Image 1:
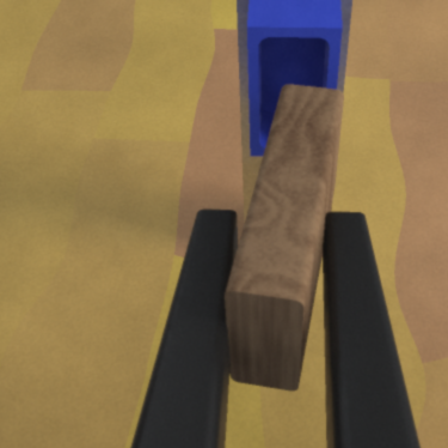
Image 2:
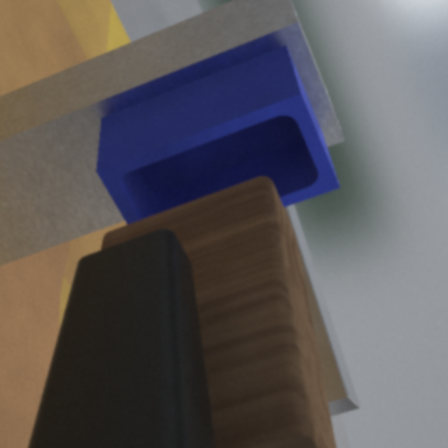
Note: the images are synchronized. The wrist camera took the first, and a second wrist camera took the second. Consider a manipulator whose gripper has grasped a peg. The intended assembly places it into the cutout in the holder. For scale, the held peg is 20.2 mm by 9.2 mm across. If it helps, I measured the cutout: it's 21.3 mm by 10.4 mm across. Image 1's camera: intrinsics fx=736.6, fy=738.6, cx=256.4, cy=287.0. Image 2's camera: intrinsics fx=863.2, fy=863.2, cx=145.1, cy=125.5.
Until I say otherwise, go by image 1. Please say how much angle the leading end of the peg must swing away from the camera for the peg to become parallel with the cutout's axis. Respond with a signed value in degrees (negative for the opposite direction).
-1
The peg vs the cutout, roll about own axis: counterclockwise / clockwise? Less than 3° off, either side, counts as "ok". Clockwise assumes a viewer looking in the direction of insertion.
ok
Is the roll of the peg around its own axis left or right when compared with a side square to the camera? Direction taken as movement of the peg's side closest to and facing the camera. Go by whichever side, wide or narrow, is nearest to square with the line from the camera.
Left
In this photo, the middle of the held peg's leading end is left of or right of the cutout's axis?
Right
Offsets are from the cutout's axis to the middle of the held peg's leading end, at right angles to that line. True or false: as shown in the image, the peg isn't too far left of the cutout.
True
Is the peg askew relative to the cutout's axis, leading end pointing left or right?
Right
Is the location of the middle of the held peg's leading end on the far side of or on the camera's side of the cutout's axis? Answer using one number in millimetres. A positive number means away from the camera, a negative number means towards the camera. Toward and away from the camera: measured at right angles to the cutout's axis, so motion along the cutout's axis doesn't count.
4.1
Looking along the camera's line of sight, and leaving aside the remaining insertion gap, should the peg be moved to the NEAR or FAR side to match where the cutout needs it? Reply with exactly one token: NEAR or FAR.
NEAR
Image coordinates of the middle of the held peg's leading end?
[309, 140]
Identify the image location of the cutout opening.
[292, 97]
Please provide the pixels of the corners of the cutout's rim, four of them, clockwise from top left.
[258, 36], [330, 37], [321, 150], [259, 149]
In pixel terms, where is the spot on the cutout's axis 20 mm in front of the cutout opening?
[291, 189]
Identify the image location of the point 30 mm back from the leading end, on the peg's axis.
[276, 291]
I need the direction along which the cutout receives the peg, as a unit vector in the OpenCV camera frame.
[0.04, -0.79, 0.61]
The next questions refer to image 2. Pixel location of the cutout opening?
[218, 179]
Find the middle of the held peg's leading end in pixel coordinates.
[198, 238]
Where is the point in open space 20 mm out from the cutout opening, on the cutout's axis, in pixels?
[233, 301]
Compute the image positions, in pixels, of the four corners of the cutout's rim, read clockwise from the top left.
[114, 177], [292, 110], [322, 182], [152, 242]
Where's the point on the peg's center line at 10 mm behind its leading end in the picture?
[198, 289]
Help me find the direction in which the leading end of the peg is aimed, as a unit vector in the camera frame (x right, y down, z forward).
[0.06, -0.39, 0.92]
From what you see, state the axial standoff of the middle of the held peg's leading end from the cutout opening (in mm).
5.4 mm
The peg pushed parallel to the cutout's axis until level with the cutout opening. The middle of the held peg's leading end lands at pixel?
[196, 209]
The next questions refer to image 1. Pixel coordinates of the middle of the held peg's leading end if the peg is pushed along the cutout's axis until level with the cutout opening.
[309, 118]
